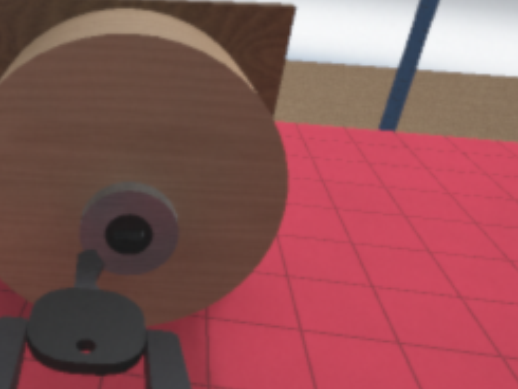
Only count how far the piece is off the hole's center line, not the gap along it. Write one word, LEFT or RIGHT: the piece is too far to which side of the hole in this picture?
LEFT
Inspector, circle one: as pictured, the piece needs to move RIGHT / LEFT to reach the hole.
Right
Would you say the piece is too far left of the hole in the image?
Yes
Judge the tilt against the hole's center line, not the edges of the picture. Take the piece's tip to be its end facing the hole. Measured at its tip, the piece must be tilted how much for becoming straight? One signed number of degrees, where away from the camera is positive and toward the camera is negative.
-2°
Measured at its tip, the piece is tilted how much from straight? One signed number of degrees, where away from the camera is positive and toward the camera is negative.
+2°
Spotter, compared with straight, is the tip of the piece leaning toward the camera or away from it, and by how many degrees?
Away from the camera, 2°
